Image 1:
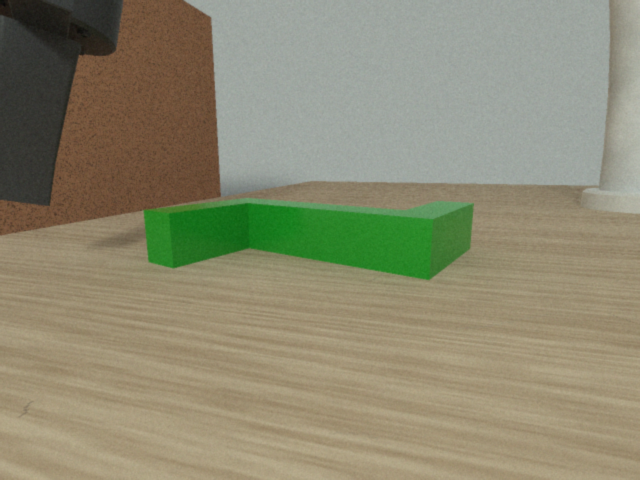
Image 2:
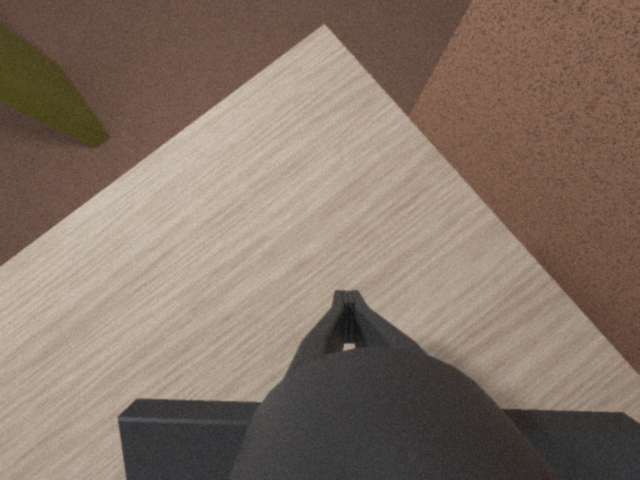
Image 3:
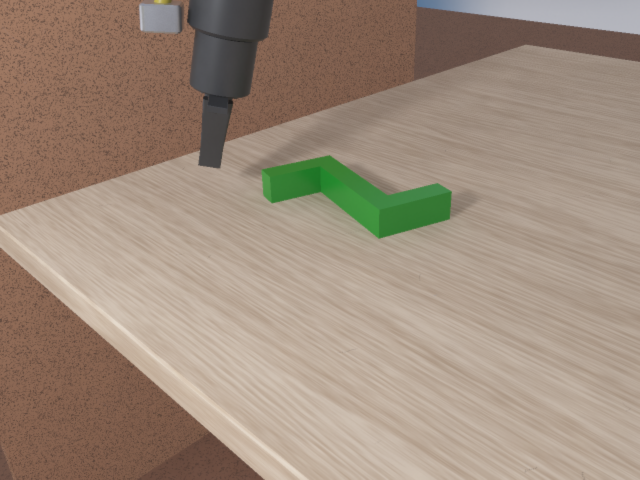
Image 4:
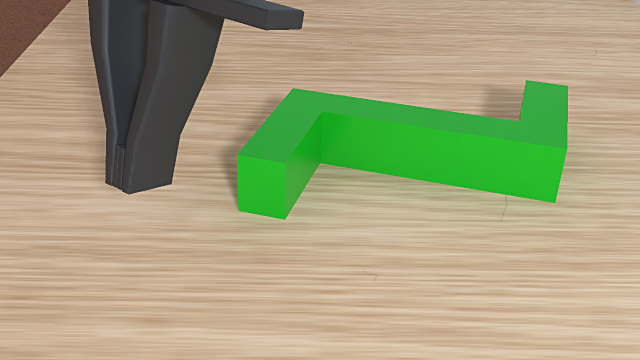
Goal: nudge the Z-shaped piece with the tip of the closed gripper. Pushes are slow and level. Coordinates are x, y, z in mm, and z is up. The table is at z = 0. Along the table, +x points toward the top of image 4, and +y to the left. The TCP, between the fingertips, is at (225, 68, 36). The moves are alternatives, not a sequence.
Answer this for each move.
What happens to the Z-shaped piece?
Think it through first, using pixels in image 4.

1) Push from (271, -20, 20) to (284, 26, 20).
Center of mass: (417, 142)
Path: (364, 165) to (263, 148)
Looking along the push, its line passes 42 mm left of the center of mass.
Pushing on the left turns it clockwise.
Answer: It slides, and turns clockwise by about 10° (seen from above).

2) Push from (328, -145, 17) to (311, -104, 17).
Center of mass: (417, 142)
Path: (602, 123) to (530, 135)
Looking along the push, its line passes 16 mm left of the center of mass.
The fingertip meets that side 39° from head-on, so it slides along it, and the force ends up near the center of mass.
Answer: It slides along with almost no turn.

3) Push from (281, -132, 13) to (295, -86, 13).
Center of mass: (417, 142)
Path: (605, 174) to (500, 157)
The line of the push goes through the center of mass.
That leaves almost no lever to turn it.
Answer: It slides along with almost no turn.
